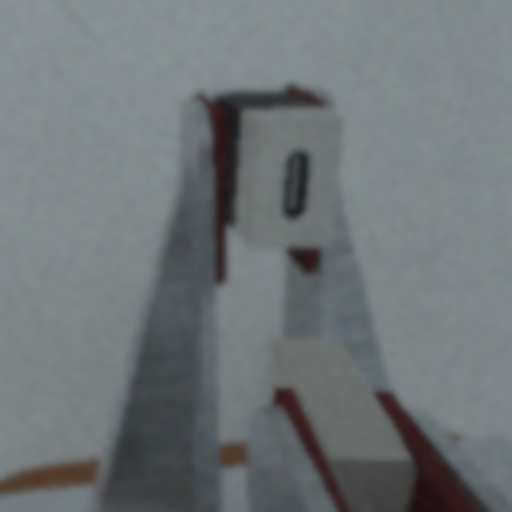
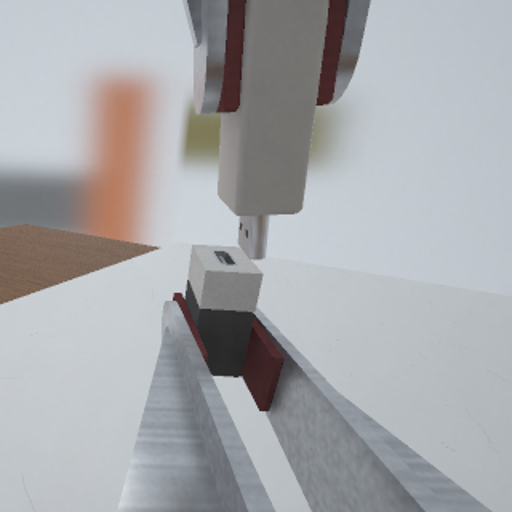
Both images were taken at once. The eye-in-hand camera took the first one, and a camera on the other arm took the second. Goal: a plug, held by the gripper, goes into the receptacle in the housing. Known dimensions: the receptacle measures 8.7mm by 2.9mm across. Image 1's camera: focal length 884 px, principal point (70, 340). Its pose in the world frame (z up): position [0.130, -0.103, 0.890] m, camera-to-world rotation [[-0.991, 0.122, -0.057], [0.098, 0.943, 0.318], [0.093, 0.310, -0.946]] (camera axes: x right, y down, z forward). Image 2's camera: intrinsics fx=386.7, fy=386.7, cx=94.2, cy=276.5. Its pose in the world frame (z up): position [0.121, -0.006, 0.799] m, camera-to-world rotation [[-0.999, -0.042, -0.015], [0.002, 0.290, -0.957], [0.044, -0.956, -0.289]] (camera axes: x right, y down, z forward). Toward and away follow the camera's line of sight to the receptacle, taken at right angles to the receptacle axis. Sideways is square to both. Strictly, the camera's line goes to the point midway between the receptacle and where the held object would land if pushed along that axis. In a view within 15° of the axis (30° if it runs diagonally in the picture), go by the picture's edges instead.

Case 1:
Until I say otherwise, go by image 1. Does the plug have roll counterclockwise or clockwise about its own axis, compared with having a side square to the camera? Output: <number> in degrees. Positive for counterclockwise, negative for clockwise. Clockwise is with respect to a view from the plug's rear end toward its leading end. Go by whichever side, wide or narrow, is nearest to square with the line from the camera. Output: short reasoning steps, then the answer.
Across its leading end, its midline runs from (276, 364) to (295, 364)
Square to the camera, that would run from (276, 368) to (295, 360)
So it's rolled about 29° clockwise
Final answer: -29
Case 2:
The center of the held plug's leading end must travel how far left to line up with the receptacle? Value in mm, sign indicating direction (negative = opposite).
-1.9
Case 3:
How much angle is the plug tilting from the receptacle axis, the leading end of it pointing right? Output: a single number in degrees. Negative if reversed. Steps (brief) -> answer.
Leading end at (286, 364)
30 mm back along its center line: (350, 499)
If it were straight, that would be at (384, 497)
The difference has a component of 32.4 px left
At about 10.09 px/mm, that's 32.4 / 10.09 = 3.2 mm
Its rear end leans asin(3.2 / 30) = 6° that way, so its leading end points right
Final answer: 6
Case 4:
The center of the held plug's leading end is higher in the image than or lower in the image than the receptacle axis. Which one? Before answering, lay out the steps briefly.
Leading end at (286, 364), receptacle at (296, 185)
Gap along the axis ≈ 8.3 mm
Pushed straight in, it lands at (266, 338)
Its miss has a component of 153.5 px toward the bottom of the picture
Scale that way ≈ 7.3 px/mm
Offset = 153.5 / 7.3 = 21.0 mm
Final answer: Lower
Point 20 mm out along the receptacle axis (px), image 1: (358, 230)
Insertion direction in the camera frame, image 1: [-0.09, -0.40, 0.91]
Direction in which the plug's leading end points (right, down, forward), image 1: [0.02, -0.41, 0.91]
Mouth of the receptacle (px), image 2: (224, 257)
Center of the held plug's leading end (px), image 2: (250, 251)
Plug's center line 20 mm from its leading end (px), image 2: (263, 104)
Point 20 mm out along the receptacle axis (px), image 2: (241, 157)
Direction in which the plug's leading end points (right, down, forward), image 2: [0.07, 0.92, 0.38]
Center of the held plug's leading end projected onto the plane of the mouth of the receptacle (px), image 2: (241, 300)
